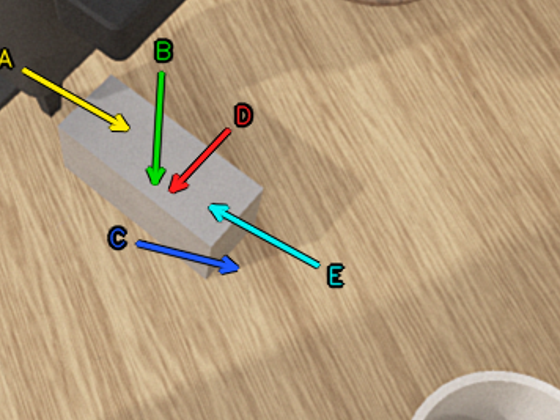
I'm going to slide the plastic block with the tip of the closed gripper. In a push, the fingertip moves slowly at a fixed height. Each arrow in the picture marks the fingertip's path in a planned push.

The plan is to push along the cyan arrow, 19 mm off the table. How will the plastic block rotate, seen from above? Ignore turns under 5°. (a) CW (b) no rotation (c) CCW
b
